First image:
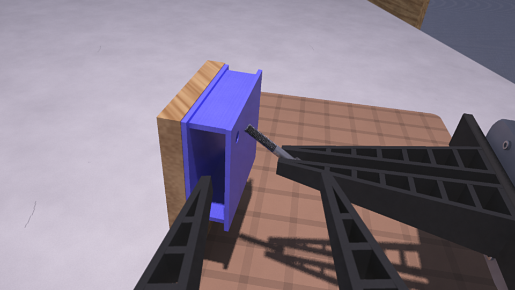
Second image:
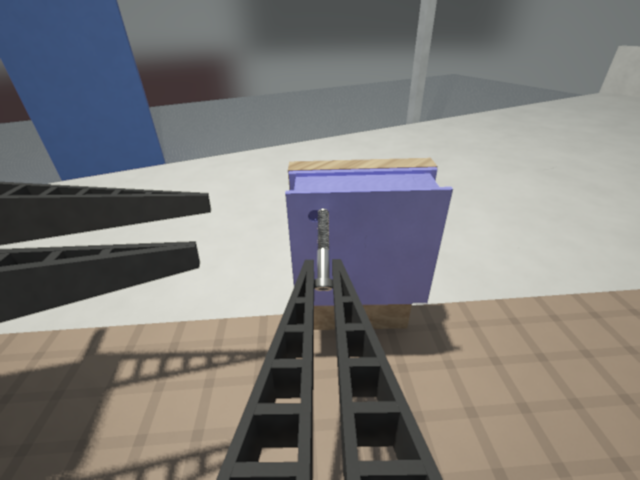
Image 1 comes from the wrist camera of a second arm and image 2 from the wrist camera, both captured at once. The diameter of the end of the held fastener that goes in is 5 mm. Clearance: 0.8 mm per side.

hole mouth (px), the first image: (237, 137)
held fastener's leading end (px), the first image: (246, 127)
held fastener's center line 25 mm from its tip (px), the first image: (284, 156)
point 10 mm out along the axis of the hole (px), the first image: (256, 140)
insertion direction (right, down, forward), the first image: [-0.98, -0.18, 0.12]
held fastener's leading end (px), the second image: (323, 211)
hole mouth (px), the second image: (315, 216)
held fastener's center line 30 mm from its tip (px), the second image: (323, 277)
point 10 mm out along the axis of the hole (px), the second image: (315, 227)
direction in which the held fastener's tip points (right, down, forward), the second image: [0.01, -0.91, 0.40]
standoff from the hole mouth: 3.6 mm
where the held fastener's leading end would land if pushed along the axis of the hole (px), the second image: (323, 207)
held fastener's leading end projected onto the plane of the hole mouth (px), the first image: (239, 125)
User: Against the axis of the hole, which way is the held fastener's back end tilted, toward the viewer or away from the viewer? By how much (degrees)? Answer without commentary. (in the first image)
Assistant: away, 19°
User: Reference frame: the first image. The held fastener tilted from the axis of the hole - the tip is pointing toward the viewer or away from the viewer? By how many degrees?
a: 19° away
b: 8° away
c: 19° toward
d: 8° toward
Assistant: c
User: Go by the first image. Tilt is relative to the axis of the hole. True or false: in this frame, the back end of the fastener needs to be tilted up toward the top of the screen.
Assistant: True
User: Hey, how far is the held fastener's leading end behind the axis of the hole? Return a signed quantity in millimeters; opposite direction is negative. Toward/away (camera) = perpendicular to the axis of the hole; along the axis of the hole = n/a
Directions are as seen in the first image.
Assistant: 0.7
